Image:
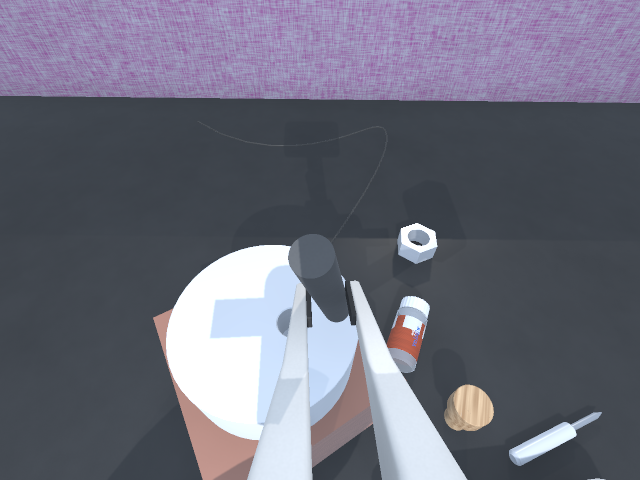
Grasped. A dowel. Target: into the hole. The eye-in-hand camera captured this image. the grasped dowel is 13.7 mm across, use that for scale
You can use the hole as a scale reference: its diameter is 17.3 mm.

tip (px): (336, 308)
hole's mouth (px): (292, 321)
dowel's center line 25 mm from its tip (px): (331, 298)
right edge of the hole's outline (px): (308, 321)
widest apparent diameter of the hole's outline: 32 px
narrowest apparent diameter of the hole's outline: 29 px
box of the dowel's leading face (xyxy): [323, 295, 349, 322]
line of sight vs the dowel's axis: 12 degrees
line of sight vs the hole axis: 27 degrees
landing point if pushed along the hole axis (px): (335, 321)

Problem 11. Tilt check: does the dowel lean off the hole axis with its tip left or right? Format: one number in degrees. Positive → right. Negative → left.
9

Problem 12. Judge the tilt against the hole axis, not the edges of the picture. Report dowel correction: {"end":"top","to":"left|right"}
{"end":"top","to":"right"}

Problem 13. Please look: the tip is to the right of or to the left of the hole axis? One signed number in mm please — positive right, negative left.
23.2

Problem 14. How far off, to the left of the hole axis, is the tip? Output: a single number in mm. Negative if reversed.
-23.2

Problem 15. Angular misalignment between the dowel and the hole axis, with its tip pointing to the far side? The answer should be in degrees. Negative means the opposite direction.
18
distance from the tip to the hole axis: 23.2 mm
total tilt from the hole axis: 20 degrees
